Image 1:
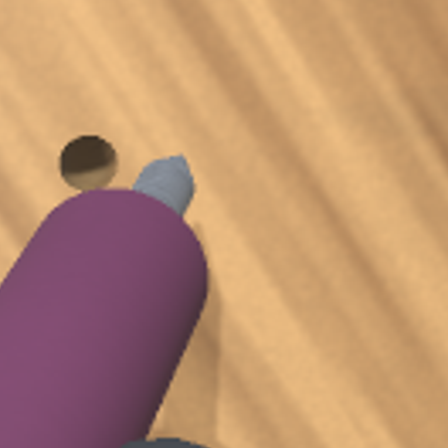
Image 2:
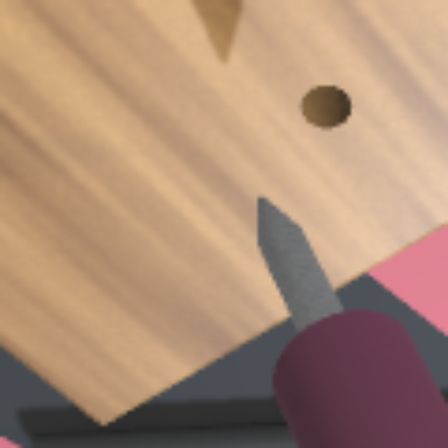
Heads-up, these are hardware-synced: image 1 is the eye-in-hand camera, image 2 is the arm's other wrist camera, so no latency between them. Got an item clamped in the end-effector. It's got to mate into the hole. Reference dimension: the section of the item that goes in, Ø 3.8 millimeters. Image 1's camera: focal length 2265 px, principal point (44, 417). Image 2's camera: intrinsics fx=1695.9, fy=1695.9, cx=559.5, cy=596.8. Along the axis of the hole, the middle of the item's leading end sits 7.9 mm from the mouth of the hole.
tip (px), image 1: (181, 158)
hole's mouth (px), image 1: (88, 163)
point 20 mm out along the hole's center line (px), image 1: (104, 263)
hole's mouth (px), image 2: (326, 107)
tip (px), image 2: (261, 199)
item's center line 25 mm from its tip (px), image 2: (359, 399)
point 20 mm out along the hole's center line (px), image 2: (339, 264)
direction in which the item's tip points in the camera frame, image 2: [-0.39, -0.72, 0.58]
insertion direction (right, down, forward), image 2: [-0.13, -0.77, 0.62]
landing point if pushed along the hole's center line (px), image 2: (258, 139)
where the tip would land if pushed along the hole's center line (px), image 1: (171, 123)
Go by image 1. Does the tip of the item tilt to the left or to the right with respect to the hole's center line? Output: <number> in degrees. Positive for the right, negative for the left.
15
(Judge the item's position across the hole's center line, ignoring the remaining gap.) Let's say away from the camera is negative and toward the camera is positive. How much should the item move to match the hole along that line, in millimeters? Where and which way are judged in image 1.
-1.5 mm
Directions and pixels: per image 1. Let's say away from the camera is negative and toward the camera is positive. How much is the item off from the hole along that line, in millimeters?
+1.5 mm
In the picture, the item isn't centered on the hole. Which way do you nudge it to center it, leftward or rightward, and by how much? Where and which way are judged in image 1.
Leftward, 6.3 mm
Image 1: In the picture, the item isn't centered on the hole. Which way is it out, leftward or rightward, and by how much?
Rightward, 6.3 mm
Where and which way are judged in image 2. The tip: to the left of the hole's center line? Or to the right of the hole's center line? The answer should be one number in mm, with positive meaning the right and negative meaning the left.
-5.7
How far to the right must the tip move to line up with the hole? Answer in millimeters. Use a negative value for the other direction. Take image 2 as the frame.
5.7
